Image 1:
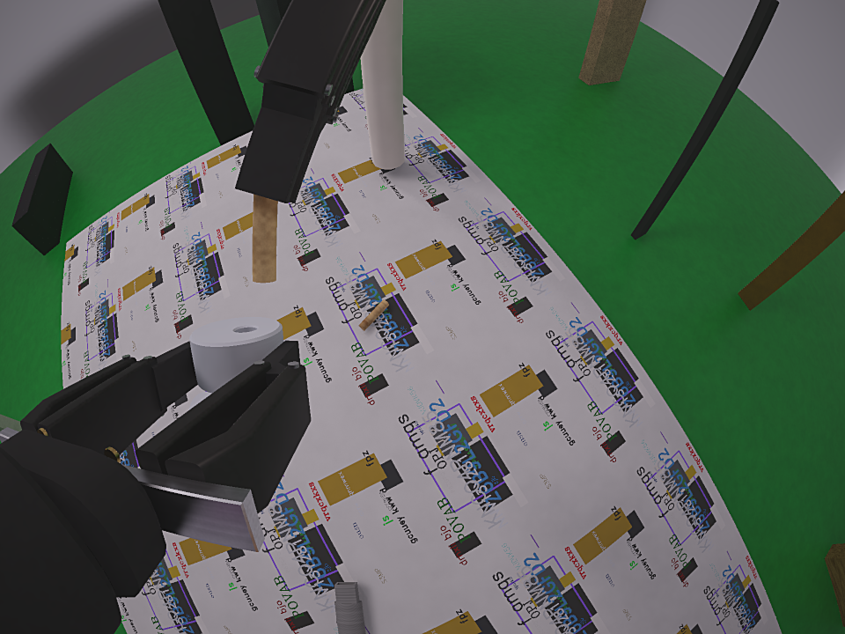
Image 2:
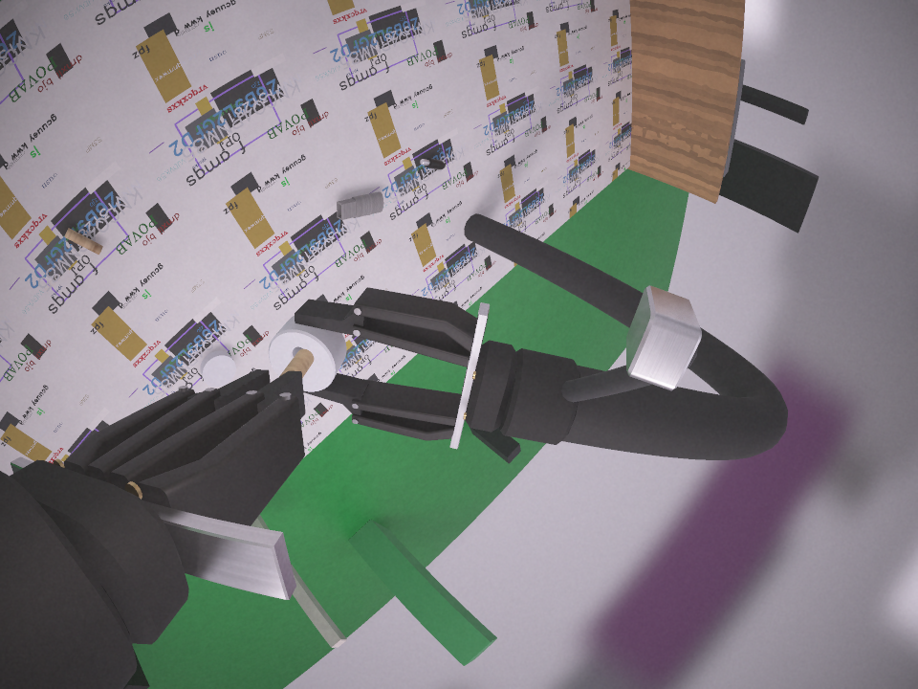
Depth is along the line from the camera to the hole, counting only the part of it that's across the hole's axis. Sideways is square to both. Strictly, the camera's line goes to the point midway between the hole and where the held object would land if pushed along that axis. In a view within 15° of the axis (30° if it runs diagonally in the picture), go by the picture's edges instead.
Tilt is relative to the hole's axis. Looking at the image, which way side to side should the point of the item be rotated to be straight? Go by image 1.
Right
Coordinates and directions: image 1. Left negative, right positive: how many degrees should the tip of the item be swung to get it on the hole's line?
3°
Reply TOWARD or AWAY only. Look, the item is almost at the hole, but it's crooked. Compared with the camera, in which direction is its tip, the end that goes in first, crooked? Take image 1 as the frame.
AWAY
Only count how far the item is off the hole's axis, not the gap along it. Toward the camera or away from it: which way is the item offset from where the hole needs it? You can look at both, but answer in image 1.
Toward
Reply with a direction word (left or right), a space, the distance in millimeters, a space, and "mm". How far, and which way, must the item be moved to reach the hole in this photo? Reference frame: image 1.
left 11 mm
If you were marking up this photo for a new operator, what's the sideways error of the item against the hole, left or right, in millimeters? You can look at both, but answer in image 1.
Right, 11 mm
